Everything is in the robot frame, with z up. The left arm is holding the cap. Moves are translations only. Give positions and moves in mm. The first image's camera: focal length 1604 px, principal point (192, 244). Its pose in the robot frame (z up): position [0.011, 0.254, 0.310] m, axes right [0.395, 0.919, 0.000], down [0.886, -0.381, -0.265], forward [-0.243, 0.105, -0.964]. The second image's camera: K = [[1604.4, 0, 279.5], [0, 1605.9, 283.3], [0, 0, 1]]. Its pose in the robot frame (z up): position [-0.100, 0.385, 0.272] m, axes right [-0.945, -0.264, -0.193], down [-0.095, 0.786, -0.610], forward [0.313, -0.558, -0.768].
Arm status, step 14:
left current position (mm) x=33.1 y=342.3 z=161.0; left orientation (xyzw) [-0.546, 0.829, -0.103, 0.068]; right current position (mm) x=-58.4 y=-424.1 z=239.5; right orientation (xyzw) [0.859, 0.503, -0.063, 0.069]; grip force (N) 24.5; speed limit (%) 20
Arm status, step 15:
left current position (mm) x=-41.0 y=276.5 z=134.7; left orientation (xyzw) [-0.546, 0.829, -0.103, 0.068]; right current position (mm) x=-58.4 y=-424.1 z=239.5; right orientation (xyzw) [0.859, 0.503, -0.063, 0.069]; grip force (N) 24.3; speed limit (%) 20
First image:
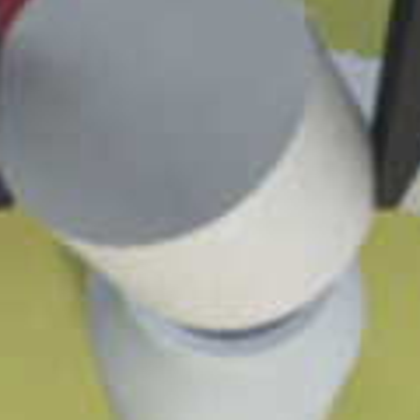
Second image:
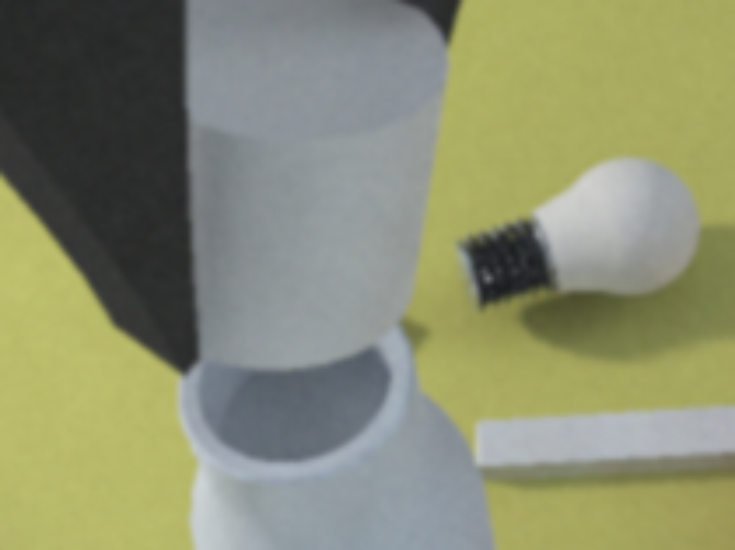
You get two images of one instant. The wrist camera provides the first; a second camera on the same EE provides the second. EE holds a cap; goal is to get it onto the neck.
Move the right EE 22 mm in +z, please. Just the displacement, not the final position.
x=0.0 y=0.0 z=22.0
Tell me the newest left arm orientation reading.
[-0.546, 0.829, -0.103, 0.068]
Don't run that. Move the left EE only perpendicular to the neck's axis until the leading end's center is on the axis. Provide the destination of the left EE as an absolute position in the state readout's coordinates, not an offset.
x=-40.1 y=276.2 z=134.7
